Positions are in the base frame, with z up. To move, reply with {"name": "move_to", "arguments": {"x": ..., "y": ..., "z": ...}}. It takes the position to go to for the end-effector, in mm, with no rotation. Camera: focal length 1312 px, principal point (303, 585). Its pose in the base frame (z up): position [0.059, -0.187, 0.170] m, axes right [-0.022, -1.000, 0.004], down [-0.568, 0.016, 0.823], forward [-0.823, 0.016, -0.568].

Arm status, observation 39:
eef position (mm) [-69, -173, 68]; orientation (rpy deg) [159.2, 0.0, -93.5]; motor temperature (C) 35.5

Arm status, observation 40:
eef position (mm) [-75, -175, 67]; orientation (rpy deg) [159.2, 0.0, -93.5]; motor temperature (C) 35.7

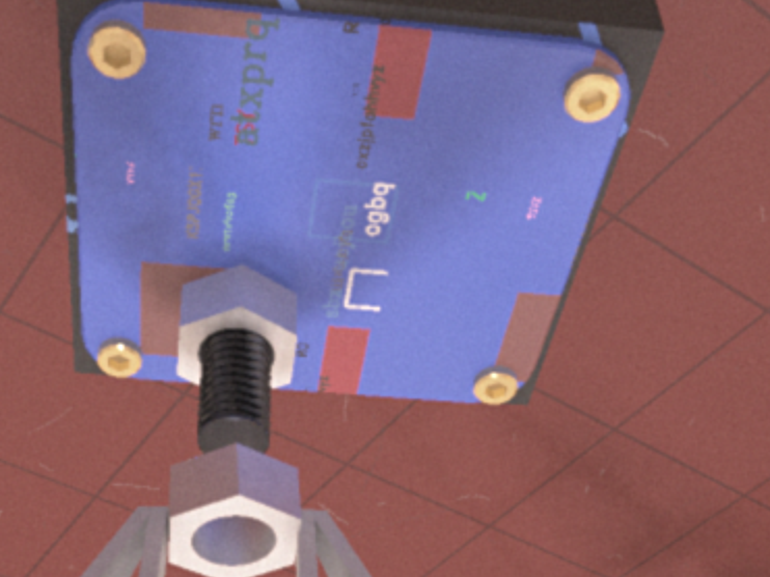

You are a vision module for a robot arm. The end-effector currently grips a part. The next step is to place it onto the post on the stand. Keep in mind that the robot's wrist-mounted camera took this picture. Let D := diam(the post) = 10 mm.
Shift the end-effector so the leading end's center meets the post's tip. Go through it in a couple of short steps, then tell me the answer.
Now at [-75, -175, 67]
Move by [0, 0, -7]
x: -75 + 0 = -75
y: -175 + 0 = -175
z: 67 - 7 = 60
So: {"name": "move_to", "arguments": {"x": -75, "y": -175, "z": 60}}
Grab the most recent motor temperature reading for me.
35.7 C
